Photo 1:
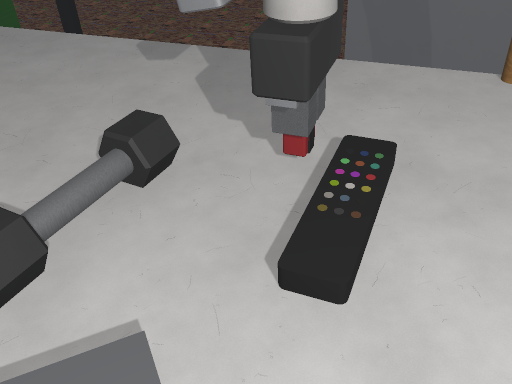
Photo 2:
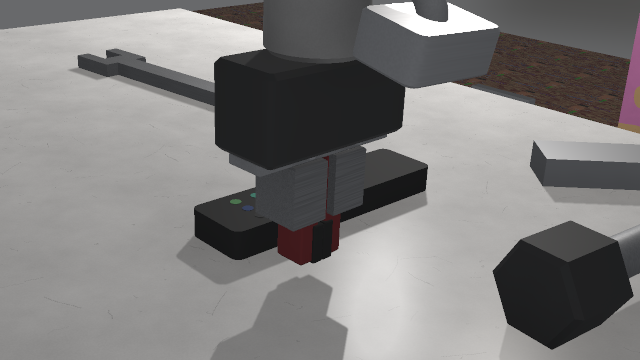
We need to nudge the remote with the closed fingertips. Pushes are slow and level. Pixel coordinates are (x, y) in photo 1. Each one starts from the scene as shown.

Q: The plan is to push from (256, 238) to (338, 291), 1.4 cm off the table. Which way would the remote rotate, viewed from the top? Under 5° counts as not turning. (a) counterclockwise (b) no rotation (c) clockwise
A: a

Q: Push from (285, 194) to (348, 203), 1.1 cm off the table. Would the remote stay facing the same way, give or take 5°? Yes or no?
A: Yes

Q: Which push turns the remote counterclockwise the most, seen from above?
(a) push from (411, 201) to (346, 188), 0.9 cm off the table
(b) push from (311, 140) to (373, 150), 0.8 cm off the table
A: (a)

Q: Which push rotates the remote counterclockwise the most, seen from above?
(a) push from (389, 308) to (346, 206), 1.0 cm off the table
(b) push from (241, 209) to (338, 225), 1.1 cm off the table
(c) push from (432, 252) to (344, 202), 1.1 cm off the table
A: (b)

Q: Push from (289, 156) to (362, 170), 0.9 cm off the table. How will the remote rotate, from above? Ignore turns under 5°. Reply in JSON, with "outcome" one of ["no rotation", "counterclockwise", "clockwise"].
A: {"outcome": "clockwise"}

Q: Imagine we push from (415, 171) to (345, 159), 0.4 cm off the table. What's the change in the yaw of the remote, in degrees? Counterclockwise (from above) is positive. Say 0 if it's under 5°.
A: 27

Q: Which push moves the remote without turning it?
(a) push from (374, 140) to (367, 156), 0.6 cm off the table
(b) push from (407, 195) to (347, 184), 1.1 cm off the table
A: (a)

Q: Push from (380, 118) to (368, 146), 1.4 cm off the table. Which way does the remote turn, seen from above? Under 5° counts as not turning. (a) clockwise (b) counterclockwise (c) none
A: c

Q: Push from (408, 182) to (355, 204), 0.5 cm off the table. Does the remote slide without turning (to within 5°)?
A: No
